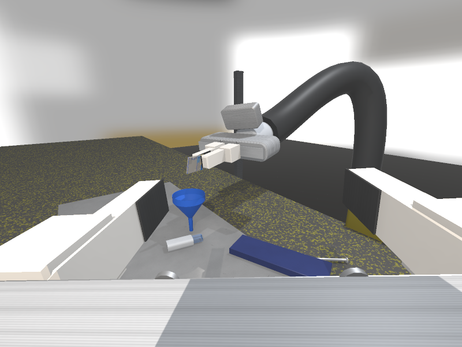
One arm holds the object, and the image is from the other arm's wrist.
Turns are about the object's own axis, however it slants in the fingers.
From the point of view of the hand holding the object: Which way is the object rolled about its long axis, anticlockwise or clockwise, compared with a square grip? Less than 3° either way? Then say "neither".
Anticlockwise
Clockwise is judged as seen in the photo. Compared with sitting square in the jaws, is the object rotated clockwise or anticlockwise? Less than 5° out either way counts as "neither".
Clockwise
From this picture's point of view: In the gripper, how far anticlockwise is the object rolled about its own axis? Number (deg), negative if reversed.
-12
